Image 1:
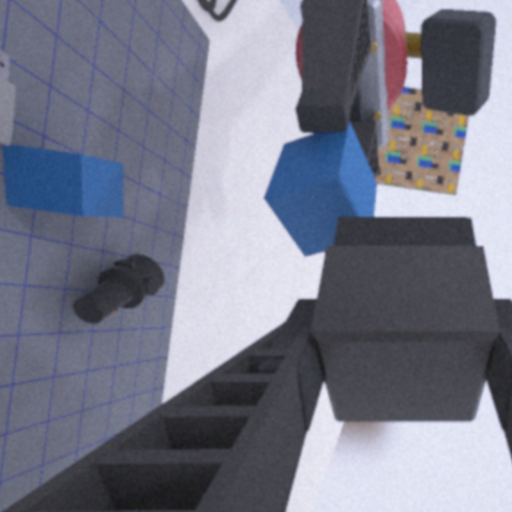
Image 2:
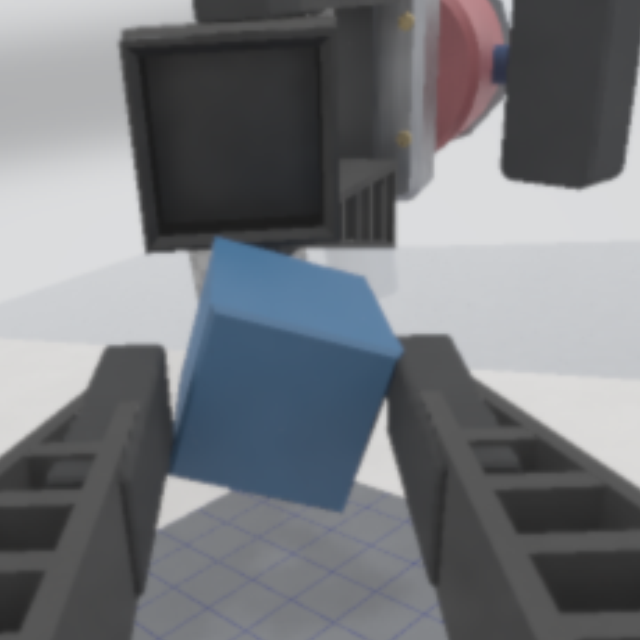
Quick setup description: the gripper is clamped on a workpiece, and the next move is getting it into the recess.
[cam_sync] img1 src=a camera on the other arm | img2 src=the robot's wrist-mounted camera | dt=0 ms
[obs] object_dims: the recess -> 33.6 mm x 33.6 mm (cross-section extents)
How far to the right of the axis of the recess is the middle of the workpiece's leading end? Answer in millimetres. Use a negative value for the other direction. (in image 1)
-30.0
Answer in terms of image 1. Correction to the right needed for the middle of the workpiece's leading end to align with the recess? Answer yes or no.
Yes
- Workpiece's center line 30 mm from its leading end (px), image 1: (330, 173)
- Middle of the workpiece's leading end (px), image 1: (319, 221)
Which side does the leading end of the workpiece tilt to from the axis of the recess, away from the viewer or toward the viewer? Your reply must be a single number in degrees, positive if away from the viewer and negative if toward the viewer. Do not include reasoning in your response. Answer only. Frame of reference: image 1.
1
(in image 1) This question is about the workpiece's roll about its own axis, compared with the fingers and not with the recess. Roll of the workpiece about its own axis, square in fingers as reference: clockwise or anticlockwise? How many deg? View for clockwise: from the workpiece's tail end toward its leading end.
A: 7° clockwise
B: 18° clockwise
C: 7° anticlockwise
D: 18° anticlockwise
B
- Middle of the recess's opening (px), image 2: (235, 147)
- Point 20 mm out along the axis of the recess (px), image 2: (234, 167)
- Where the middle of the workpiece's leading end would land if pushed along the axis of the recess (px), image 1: (312, 256)
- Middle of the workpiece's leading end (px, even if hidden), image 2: (270, 326)
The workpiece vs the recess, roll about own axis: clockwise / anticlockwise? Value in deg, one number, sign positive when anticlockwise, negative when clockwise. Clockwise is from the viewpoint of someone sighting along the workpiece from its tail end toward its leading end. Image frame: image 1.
-19
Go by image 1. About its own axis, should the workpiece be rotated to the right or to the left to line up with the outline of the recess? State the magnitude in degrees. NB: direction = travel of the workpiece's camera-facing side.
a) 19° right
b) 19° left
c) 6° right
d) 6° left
a
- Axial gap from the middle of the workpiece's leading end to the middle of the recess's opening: 18.2 mm
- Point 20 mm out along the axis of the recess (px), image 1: (404, 228)
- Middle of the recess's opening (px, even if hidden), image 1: (404, 266)
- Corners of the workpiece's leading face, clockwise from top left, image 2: (219, 241), (358, 278), (316, 403), (185, 372)
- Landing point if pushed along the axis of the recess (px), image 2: (267, 294)
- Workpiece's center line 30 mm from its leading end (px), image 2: (278, 395)
